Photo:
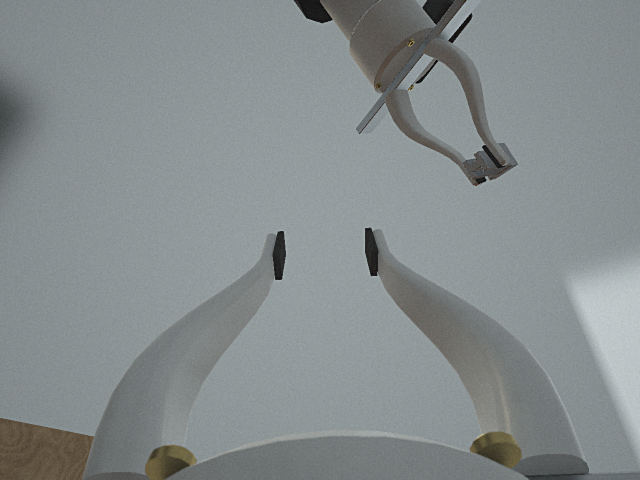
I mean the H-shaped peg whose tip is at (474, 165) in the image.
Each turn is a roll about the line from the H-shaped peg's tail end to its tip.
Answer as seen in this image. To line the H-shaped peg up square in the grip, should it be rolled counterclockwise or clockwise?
counterclockwise

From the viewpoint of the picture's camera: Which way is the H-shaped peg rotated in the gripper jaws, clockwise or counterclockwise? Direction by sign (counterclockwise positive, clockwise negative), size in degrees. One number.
-4.5

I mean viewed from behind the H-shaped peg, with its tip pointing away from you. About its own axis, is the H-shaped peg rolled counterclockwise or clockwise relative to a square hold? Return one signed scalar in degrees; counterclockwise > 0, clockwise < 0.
4.5
